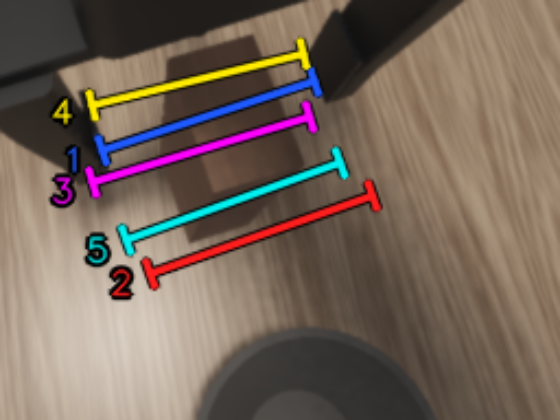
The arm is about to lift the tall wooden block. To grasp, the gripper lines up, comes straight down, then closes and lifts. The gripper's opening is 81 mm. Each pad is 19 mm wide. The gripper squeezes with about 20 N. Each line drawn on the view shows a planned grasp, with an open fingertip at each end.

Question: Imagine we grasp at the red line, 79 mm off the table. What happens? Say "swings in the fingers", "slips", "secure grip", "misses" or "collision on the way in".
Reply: misses
